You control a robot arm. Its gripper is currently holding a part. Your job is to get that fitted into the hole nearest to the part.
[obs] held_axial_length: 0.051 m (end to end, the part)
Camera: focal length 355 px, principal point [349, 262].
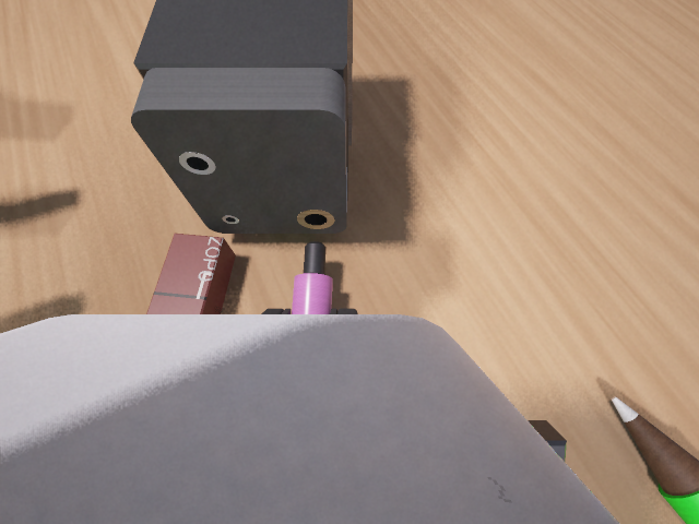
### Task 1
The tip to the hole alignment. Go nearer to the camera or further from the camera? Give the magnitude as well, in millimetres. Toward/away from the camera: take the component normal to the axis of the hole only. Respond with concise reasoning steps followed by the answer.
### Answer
Tip at [315, 244], hole at [315, 219]
Gap along the axis ≈ 8.4 mm
Pushed straight in, it lands at [316, 225]
Its miss has a component of 5.6 px further from the camera
Scale that way ≈ 1.29 px/mm
Offset = 5.6 / 1.29 = 4.3 mm
Answer: 4.3 mm nearer

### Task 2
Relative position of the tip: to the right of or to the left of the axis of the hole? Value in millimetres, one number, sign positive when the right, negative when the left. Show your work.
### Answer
Tip at [315, 244], hole at [315, 219]
Gap along the axis ≈ 8.4 mm
Pushed straight in, it lands at [316, 225]
Its miss has a component of 1.0 px to the right
Scale that way ≈ 2.56 px/mm
Offset = 1.0 / 2.56 = 0.4 mm
Answer: 0.4

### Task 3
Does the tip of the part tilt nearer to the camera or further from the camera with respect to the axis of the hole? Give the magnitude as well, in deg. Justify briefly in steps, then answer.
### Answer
If it were straight, the part would be seen about 63° from end-on
It's seen about 69° from end-on
Its back end leans 69 - 63 = 6° further from the camera, so its tip points nearer to the camera
Answer: 6° nearer

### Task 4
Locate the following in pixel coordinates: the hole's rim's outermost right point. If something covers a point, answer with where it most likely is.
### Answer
[327, 220]

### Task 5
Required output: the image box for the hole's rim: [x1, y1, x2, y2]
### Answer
[304, 213, 327, 225]

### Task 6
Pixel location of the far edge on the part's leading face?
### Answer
[315, 246]

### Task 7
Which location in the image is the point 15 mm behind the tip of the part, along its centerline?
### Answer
[313, 281]

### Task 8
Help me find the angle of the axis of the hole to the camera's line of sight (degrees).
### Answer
59

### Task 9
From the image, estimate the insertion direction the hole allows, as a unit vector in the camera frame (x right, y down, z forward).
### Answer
[0.00, -0.91, 0.41]

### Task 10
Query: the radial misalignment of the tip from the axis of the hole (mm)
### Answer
4.4
